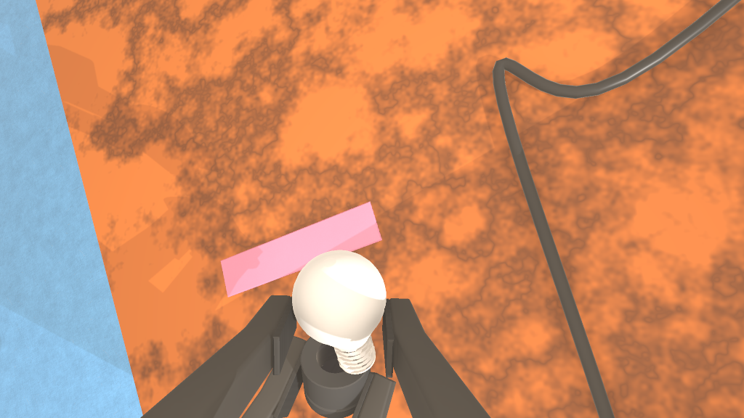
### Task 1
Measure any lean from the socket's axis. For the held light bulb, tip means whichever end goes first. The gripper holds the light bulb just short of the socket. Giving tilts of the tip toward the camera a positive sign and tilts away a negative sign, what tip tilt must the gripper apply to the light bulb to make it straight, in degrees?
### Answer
-5°

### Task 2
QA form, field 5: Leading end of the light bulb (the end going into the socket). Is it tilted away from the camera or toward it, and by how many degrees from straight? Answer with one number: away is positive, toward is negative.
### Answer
-5°

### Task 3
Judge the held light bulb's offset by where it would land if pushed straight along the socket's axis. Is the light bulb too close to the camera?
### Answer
Yes.

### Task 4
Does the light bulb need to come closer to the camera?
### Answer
No.

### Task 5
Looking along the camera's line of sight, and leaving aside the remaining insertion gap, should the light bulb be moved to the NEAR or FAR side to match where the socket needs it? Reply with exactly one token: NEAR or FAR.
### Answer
FAR

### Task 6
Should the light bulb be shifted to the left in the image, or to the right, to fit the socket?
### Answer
It should be shifted to the left.

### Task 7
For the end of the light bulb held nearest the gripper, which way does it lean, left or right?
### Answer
left

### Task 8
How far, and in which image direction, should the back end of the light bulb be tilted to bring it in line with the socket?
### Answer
11° to the right
